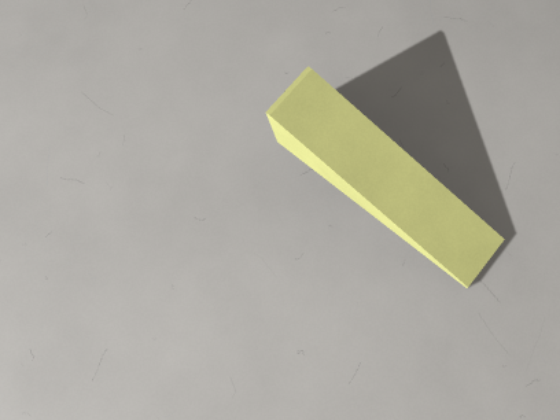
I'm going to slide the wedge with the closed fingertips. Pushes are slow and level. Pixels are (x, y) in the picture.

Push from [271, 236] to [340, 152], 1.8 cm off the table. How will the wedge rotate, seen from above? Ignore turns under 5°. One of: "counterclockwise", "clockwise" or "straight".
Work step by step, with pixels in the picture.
In the picture, it goes mostly up.
The center of mass is at [361, 162]. Projected to the push's height, it's at [361, 155].
The push's line passes left of the center of mass.
Pushing up, left of the center of mass, turns it clockwise.
Answer: clockwise
